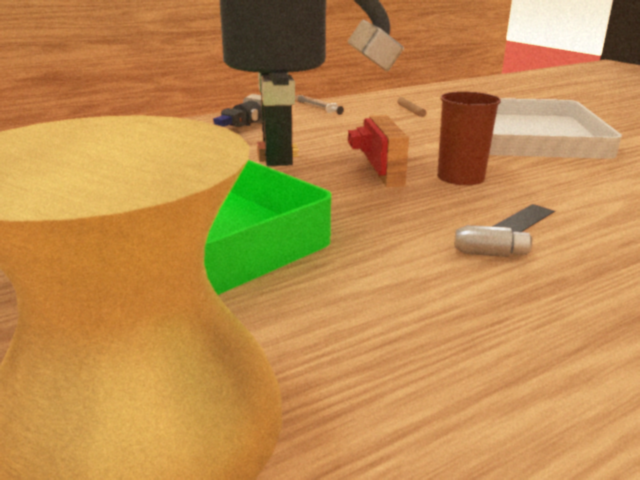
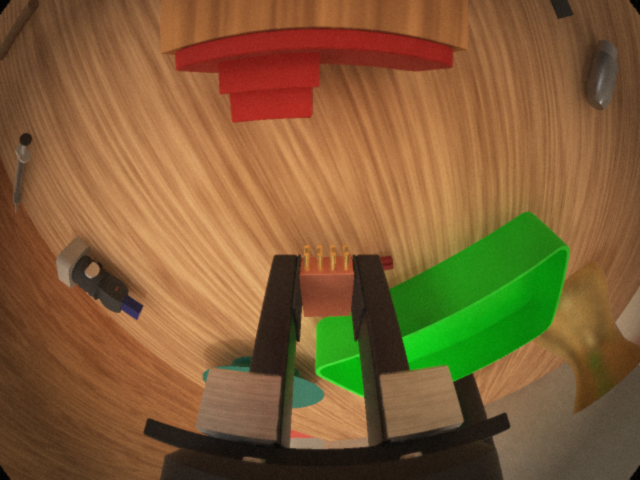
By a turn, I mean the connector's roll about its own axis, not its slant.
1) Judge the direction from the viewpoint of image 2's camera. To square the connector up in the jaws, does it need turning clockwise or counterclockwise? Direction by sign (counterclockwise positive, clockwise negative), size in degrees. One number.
0
